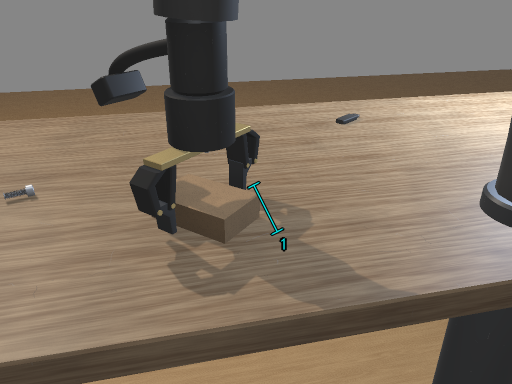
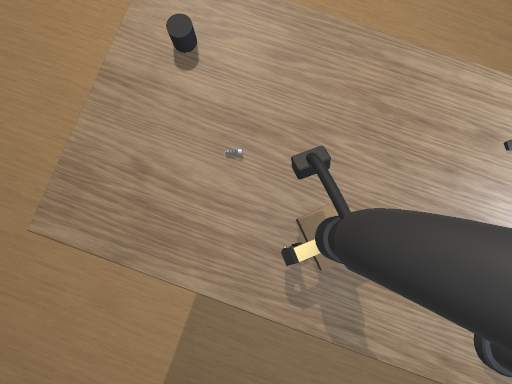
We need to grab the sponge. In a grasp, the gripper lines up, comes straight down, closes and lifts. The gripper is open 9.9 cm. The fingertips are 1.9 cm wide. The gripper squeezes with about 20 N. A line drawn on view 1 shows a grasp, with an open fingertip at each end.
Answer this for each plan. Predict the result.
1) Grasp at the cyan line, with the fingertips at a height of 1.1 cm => It slips out as the fingers close.
